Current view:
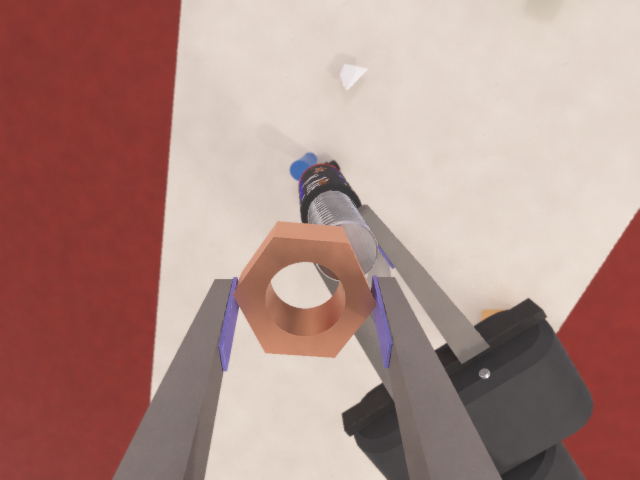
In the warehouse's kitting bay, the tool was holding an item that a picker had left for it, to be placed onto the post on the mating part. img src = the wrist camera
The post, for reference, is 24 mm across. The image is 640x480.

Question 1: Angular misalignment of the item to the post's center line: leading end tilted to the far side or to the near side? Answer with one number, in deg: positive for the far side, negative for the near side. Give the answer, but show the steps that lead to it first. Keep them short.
Leading end at [305, 276]
20 mm back along its center line: [305, 299]
If it were straight, that would be at [307, 301]
The difference has a component of 2.1 px to the near side
At about 2.96 px/mm, that's 2.1 / 2.96 = 0.7 mm
Its rear end leans asin(0.7 / 20) = 2° that way, so its leading end points to the far side
Answer: +2

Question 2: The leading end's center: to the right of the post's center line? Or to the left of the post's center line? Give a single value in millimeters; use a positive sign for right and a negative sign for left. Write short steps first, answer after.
Leading end at [305, 276], post at [345, 252]
Gap along the axis ≈ 2.7 mm
Pushed straight on, it lands at [305, 273]
Its miss has a component of 44.2 px left
Scale that way ≈ 2.8 px/mm
Offset = 44.2 / 2.8 = 15.8 mm
Answer: -15.8

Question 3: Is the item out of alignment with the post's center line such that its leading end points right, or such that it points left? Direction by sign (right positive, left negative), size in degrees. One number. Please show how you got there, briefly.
Leading end at [305, 276]
20 mm back along its center line: [305, 299]
If it were straight, that would be at [307, 301]
The difference has a component of 1.2 px left
At about 3.25 px/mm, that's 1.2 / 3.25 = 0.4 mm
Its rear end leans asin(0.4 / 20) = 1° that way, so its leading end points right
Answer: +1

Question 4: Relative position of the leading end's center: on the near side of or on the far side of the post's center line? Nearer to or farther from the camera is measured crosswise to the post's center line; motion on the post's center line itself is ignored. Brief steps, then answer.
Leading end at [305, 276], post at [345, 252]
Gap along the axis ≈ 2.7 mm
Pushed straight on, it lands at [305, 273]
Its miss has a component of 12.0 px to the far side
Scale that way ≈ 2.61 px/mm
Offset = 12.0 / 2.61 = 4.6 mm
Answer: Far side
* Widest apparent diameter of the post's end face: 61 px
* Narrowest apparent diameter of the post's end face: 57 px
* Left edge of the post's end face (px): [316, 258]
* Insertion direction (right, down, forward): [-0.06, -0.30, 0.95]
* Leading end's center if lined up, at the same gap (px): [346, 255]
